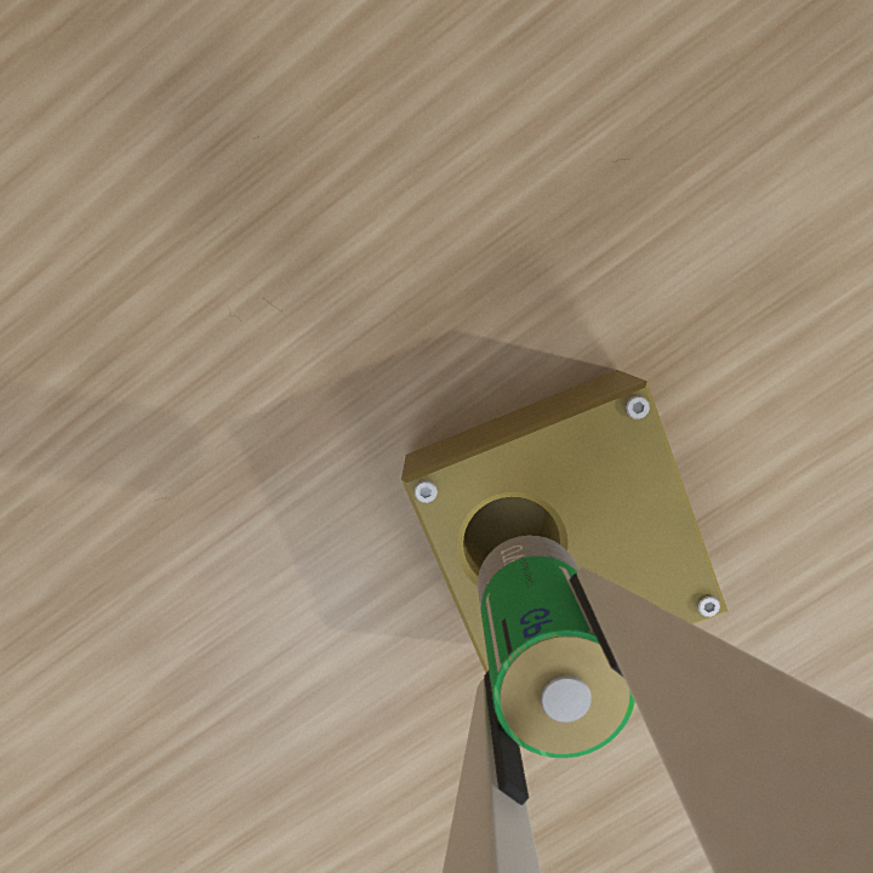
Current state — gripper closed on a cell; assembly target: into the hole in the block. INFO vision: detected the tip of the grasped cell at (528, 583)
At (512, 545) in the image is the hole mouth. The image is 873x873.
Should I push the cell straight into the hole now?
Yes. It's lined up and straight, so push it straight in.
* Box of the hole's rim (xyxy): [463, 498, 561, 591]
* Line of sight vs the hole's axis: 21°
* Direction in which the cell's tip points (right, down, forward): [0.00, -0.20, 0.98]
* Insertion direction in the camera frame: [0.00, -0.20, 0.98]
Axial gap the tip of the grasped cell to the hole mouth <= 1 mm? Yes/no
No
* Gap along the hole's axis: 29.1 mm
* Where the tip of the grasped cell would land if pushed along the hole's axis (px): (515, 543)
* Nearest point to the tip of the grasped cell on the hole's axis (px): (525, 586)
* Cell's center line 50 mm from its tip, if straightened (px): (565, 696)
